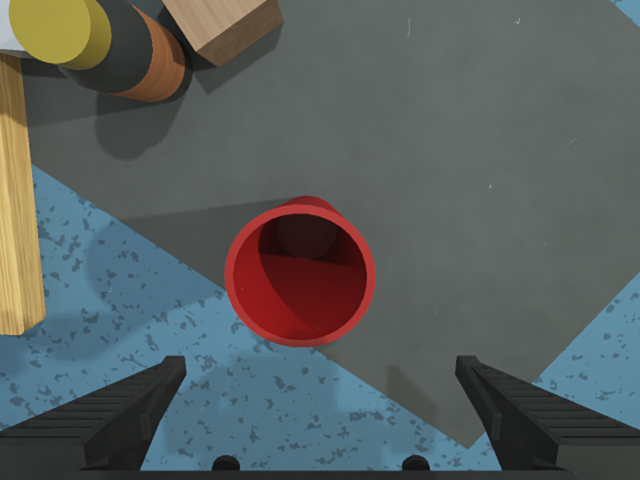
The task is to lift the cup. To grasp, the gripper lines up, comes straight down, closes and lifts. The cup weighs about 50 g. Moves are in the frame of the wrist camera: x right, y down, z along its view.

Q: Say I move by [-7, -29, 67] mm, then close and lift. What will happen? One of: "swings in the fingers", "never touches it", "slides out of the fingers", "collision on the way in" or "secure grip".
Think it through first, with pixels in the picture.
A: Open fingertips: [217, 263] and [395, 263]
Their height above the table: 61 mm
Way in: clear.
The fingers overlap it by 32 mm from their tips.
Width at the pads: 60 mm
Once gripped, the pads press on it about 5° from head-on.
Weight: about 50 g
Center of mass: [304, 248], 4 mm horizontally from the middle of where it's gripped
The pads can hold that.
Answer: secure grip

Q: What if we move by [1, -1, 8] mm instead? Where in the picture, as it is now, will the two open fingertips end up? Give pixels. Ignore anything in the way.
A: [195, 354] and [448, 354]

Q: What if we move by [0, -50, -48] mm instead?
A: [110, 195] and [531, 194]

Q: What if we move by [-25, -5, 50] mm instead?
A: [167, 318] and [362, 318]

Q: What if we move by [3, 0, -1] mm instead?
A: [195, 365] and [465, 365]

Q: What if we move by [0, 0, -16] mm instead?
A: [167, 383] and [474, 382]

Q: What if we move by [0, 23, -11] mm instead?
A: [174, 454] and [467, 454]

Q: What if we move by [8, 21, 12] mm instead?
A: [218, 414] and [465, 414]

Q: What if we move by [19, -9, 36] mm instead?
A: [261, 317] and [473, 317]
